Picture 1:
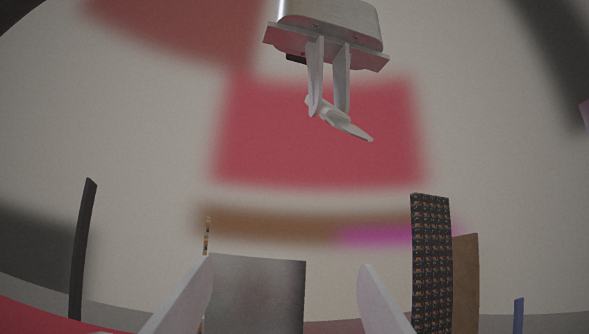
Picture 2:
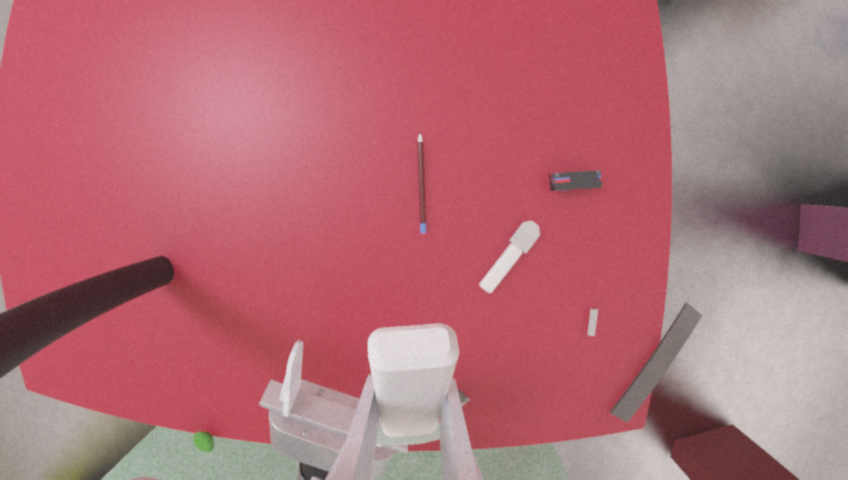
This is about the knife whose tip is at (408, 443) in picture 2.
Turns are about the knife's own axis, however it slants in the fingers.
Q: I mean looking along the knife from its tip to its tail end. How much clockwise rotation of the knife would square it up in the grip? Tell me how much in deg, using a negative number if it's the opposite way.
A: -8
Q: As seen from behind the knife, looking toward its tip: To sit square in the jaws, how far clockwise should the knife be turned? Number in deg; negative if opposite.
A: 8
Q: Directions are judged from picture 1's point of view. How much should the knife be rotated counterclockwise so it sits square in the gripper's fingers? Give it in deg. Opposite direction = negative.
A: 8
